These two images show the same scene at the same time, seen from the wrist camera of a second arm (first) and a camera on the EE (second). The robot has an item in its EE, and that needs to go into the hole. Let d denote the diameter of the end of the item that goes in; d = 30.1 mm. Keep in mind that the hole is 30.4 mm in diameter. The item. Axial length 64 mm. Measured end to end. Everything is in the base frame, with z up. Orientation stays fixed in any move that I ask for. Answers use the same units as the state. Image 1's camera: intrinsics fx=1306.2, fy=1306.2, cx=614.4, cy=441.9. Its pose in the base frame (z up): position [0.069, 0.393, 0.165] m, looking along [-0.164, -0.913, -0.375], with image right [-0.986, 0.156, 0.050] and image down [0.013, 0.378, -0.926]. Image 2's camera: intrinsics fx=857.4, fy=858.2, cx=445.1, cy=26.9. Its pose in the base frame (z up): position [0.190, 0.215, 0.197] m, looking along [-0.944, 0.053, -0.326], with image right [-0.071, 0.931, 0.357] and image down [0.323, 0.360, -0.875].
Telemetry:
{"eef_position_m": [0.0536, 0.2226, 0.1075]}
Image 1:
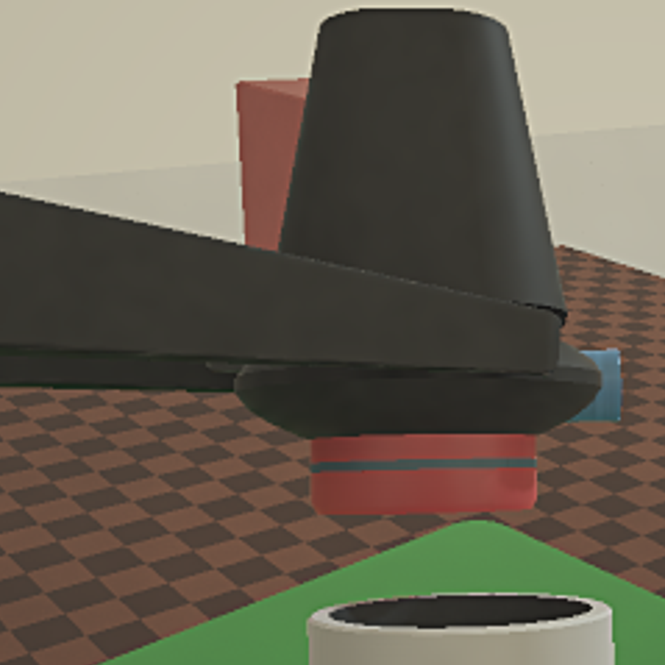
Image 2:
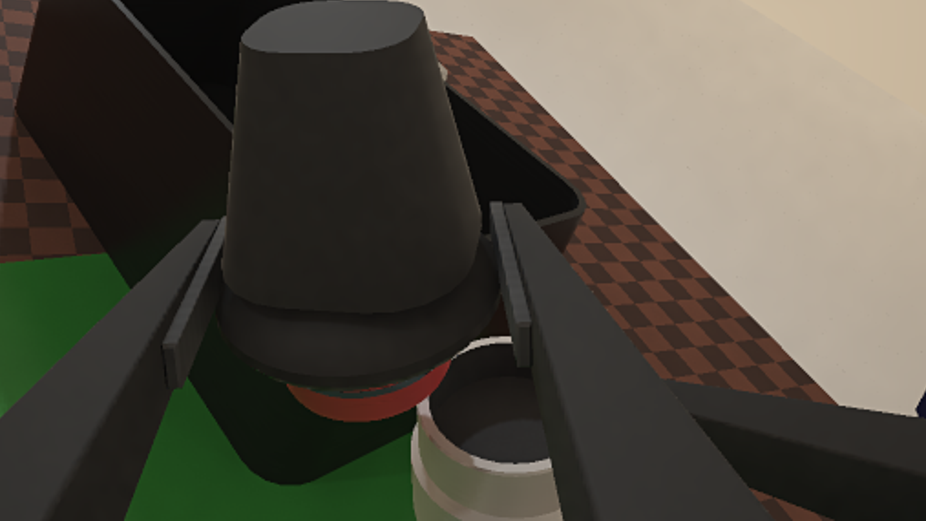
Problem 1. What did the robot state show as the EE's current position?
[0.0536, 0.2226, 0.1075]

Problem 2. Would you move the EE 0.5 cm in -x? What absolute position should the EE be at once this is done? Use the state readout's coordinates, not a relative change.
[0.0486, 0.2226, 0.1075]
